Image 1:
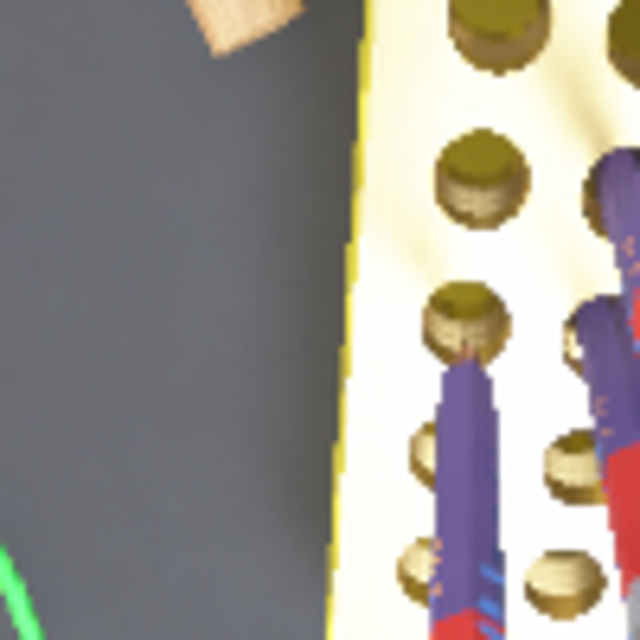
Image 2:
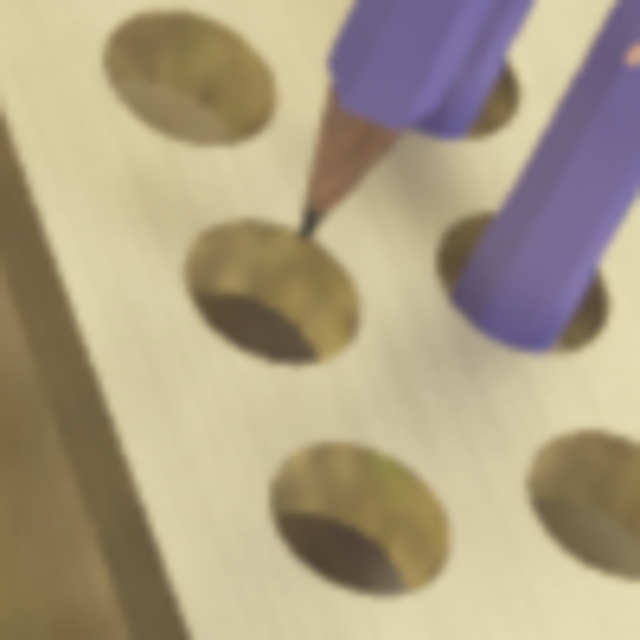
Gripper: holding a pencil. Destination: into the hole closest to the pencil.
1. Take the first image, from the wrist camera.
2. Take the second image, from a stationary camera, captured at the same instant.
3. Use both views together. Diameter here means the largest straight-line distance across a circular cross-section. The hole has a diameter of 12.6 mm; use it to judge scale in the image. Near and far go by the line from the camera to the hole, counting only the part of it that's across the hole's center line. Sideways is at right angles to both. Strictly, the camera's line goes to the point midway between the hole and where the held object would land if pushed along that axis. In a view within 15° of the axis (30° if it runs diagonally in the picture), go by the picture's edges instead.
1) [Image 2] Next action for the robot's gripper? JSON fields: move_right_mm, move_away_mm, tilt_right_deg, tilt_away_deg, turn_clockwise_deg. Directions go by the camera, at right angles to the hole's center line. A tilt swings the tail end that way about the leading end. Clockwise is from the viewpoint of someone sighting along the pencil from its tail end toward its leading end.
{"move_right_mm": -0.1, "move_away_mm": 0.0, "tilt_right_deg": 0, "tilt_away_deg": 0, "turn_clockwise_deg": 0}
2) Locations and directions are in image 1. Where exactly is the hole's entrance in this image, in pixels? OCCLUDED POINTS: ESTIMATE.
(465, 325)
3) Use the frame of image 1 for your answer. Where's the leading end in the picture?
(466, 342)
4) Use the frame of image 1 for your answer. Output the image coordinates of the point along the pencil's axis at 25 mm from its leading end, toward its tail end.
(466, 423)
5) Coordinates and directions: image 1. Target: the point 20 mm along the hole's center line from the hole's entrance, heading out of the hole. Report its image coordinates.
(466, 386)
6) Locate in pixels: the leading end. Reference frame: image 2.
(302, 236)
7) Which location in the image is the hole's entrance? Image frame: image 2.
(273, 291)
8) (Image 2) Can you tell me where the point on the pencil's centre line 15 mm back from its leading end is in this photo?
(379, 87)
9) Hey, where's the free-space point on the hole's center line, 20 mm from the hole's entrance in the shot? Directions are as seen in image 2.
(374, 94)
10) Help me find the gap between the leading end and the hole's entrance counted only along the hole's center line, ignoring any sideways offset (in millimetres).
6 mm
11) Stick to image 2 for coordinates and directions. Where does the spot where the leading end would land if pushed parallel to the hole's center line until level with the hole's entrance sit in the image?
(274, 292)
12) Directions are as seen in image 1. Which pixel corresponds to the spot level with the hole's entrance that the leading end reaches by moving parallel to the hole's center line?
(466, 326)
